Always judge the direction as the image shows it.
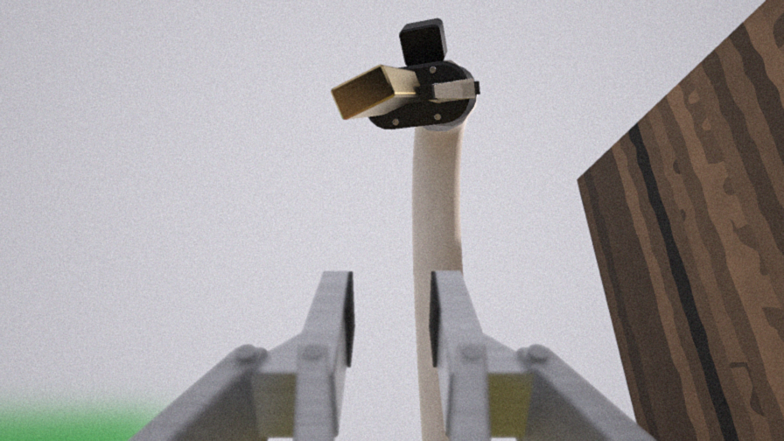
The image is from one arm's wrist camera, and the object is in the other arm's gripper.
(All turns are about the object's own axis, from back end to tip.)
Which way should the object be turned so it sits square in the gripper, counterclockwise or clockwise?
Clockwise
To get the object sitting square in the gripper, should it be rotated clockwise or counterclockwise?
Clockwise
